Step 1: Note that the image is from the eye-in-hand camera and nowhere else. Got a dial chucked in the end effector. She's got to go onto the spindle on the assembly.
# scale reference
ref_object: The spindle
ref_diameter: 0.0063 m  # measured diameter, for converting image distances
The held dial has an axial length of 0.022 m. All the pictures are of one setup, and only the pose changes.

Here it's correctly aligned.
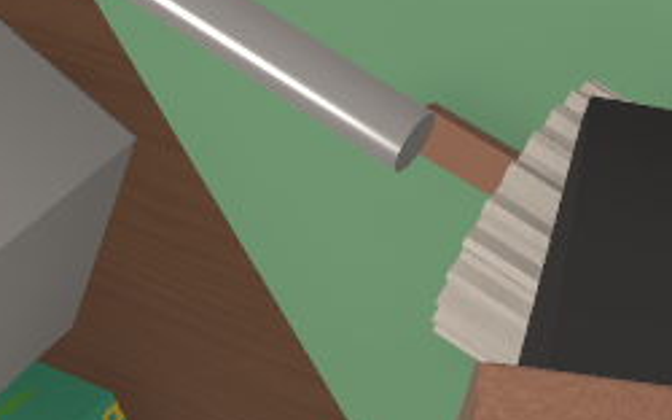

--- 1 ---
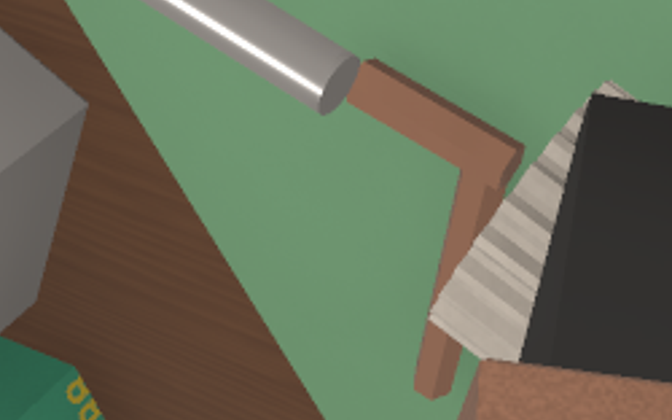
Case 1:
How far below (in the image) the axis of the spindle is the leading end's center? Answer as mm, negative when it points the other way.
+0.1

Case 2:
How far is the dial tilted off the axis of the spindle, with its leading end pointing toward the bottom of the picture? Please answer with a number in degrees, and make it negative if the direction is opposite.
-5

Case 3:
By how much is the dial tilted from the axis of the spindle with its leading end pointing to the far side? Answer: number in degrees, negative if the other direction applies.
-5

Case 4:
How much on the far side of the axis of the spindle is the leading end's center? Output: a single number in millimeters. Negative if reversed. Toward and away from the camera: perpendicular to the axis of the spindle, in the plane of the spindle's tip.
0.0

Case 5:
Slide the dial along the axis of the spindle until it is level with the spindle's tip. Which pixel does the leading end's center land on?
(339, 86)

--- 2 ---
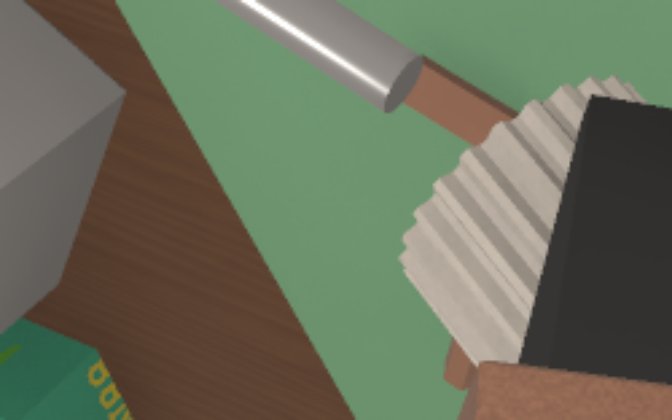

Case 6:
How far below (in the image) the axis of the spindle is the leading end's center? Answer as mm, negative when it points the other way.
+1.7

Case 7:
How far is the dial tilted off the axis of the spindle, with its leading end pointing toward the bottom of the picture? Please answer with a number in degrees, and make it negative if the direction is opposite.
-16

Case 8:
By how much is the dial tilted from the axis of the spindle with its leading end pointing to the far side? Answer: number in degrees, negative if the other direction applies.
+14

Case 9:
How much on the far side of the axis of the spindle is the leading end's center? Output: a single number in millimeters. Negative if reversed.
-1.3

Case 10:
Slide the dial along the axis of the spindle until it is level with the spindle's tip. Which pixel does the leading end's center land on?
(390, 98)

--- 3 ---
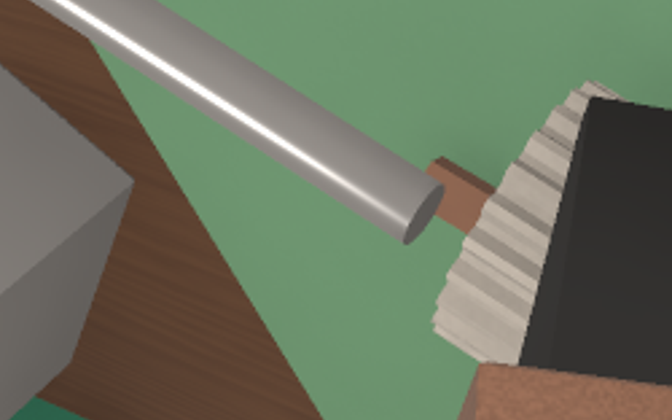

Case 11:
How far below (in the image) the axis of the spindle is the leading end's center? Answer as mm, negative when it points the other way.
-4.9

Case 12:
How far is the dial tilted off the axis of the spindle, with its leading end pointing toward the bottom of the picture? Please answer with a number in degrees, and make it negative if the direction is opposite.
0

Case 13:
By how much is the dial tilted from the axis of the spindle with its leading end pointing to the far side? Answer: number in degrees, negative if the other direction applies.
0

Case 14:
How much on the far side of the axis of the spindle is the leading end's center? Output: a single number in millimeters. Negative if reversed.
+3.8

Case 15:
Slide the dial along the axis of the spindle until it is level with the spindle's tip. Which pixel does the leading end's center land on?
(462, 173)

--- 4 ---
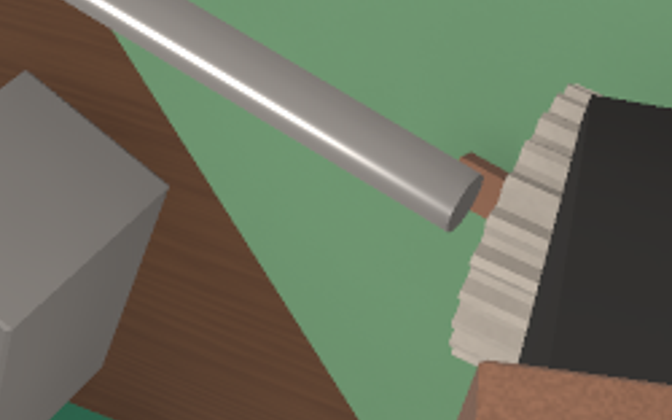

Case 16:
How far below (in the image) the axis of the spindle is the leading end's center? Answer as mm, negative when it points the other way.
-1.1

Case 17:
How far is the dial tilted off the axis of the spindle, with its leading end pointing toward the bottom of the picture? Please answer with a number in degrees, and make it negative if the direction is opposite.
+7

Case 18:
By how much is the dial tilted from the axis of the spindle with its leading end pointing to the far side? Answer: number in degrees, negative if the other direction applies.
0

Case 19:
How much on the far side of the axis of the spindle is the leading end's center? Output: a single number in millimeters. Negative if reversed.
-4.0

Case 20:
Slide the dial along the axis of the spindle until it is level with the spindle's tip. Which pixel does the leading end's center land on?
(463, 188)

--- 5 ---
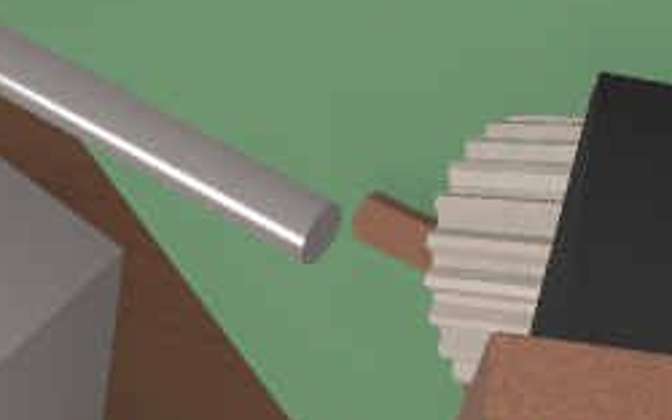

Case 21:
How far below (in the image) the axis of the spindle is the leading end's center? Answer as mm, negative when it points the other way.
-6.4

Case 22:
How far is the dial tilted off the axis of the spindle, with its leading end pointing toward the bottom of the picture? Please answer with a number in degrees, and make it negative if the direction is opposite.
+18

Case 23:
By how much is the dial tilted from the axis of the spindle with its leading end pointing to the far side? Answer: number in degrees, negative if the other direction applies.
+22

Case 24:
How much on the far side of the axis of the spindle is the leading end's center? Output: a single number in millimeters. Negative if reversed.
+4.6

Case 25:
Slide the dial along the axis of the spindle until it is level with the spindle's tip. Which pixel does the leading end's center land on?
(370, 183)

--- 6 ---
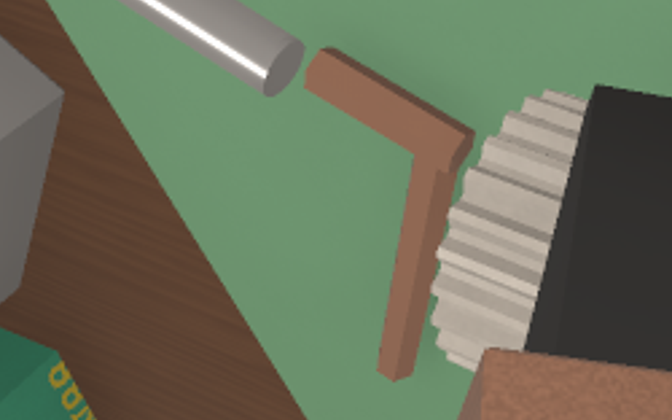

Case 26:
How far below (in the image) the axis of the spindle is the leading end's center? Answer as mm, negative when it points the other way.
+1.1

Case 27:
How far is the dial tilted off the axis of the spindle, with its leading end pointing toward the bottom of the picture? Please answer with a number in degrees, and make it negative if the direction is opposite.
+11

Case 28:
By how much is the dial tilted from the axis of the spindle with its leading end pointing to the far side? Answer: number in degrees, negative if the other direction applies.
+14

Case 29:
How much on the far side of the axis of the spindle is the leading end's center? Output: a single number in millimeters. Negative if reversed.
-1.0

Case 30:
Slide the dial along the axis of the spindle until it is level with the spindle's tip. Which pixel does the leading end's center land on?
(274, 76)

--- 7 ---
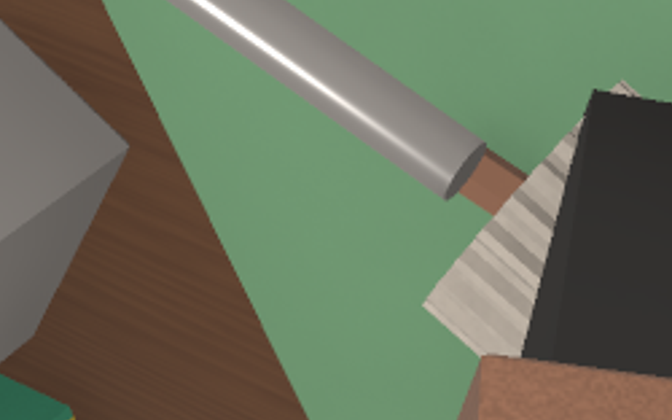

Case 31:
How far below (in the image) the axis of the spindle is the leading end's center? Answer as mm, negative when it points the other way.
-1.4

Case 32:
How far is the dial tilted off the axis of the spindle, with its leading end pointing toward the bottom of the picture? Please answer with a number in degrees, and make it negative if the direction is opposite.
-6

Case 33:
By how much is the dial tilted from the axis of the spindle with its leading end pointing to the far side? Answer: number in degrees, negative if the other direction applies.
-6

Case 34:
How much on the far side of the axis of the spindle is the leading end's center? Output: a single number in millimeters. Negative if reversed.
+1.1

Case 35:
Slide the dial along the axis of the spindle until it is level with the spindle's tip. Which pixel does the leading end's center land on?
(476, 160)
